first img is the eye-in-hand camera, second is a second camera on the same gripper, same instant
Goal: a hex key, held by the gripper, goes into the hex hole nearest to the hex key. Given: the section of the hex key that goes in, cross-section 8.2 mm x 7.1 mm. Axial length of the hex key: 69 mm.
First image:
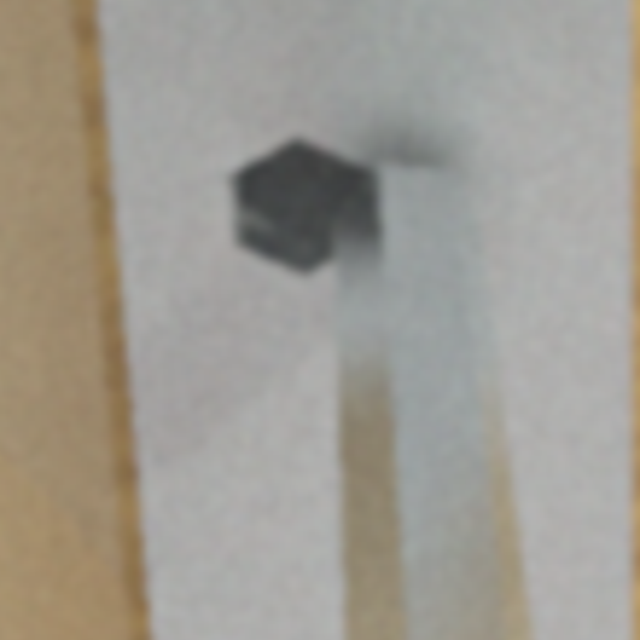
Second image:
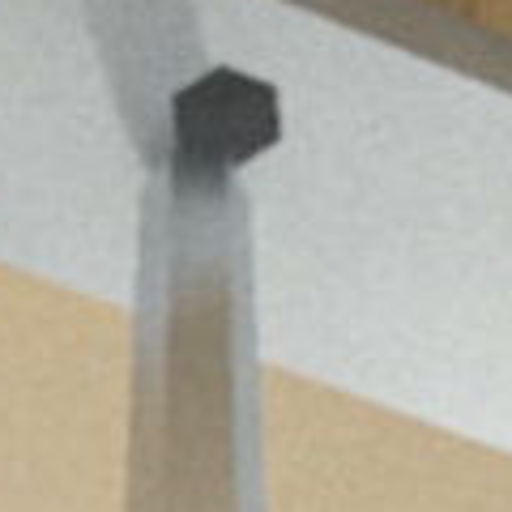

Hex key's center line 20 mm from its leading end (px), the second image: (195, 362)
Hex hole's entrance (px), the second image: (227, 118)
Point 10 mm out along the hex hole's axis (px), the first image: (295, 310)
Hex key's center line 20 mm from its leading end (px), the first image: (424, 443)
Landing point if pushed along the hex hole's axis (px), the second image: (194, 181)
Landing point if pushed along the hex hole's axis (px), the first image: (406, 203)
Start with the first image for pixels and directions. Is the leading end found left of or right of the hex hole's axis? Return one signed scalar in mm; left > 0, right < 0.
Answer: -5.8
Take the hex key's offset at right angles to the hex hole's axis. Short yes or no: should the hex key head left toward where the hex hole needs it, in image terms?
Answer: Yes
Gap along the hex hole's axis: 1.6 mm
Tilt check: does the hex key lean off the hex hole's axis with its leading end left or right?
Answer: Left
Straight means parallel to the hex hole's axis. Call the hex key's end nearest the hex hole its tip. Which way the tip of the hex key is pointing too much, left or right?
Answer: It points too much to the left.
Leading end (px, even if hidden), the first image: (407, 218)
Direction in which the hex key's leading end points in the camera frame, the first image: [-0.05, -0.39, 0.92]
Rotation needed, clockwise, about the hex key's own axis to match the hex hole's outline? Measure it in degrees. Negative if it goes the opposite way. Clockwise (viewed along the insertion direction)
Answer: +20
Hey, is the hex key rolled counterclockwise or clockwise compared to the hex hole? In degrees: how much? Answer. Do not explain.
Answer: 20° counterclockwise
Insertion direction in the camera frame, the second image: [-0.02, -0.39, 0.92]
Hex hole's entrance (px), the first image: (301, 207)
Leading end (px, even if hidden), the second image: (195, 191)
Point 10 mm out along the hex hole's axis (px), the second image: (231, 189)
